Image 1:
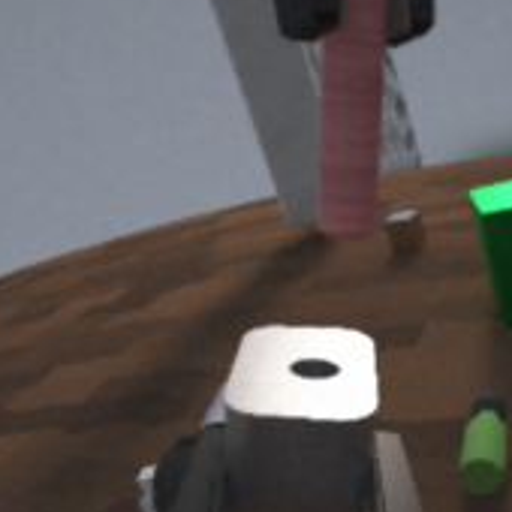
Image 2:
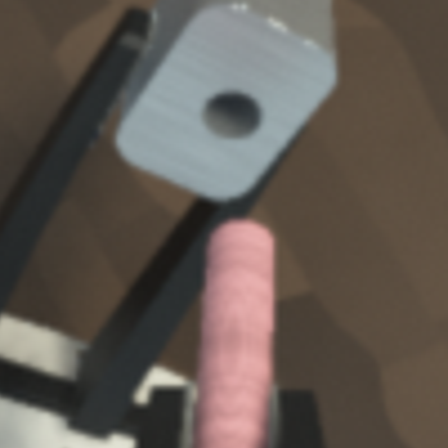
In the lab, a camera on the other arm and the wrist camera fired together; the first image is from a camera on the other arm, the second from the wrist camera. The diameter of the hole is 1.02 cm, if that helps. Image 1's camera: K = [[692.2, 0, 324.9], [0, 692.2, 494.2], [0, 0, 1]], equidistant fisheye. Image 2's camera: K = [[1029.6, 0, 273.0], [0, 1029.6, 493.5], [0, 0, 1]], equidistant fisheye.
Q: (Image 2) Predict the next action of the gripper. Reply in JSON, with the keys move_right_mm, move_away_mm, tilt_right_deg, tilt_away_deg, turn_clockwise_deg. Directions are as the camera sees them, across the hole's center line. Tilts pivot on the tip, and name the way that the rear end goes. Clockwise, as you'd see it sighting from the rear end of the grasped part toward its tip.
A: {"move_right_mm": -2.5, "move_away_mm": -4.2, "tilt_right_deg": 1, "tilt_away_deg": 2, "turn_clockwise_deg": 0}
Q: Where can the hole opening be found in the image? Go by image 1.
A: [315, 368]
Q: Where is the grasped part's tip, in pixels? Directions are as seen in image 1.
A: [346, 237]
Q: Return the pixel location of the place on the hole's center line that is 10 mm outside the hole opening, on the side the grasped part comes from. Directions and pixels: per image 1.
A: [317, 318]
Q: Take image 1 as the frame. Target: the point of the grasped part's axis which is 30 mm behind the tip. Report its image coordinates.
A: [352, 58]
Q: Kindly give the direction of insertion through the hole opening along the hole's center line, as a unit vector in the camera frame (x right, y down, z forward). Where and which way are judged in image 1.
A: [-0.05, 0.81, 0.59]
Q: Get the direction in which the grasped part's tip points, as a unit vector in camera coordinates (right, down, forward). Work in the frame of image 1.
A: [-0.02, 0.82, 0.57]
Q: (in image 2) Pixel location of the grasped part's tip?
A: [242, 238]
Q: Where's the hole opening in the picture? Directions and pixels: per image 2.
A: [232, 116]
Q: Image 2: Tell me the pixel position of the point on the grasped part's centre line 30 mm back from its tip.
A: [234, 386]
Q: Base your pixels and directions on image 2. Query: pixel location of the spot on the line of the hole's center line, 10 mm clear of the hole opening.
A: [230, 152]
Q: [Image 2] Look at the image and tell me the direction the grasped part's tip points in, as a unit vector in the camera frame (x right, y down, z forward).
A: [0.02, -0.82, 0.57]
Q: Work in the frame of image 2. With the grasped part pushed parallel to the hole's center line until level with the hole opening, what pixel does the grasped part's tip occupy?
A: [246, 136]
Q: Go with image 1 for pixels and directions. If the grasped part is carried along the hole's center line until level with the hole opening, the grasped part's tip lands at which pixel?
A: [338, 375]
